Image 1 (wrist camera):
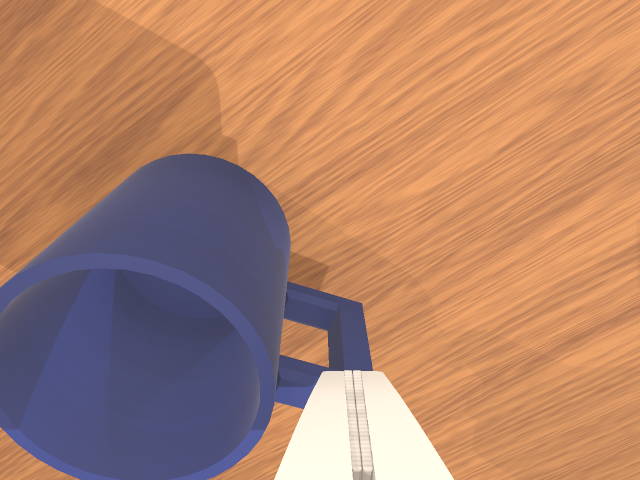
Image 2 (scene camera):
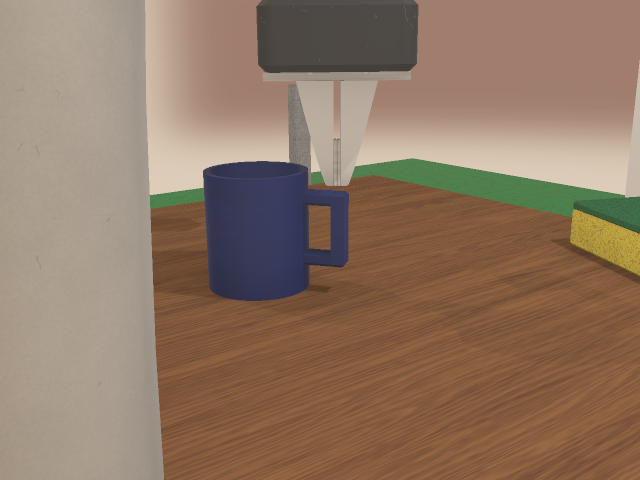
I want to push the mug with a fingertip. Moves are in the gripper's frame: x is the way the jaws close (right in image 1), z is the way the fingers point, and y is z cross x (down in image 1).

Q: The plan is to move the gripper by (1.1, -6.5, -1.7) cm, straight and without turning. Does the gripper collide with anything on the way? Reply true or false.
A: false

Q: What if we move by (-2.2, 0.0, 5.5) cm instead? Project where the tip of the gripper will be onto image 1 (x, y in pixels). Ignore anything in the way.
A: (280, 274)

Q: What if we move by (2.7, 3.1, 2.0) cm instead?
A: (428, 410)

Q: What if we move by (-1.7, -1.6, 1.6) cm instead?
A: (286, 292)

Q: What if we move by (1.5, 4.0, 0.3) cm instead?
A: (395, 477)

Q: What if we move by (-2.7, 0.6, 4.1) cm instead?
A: (262, 311)

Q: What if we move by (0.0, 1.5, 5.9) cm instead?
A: (340, 303)
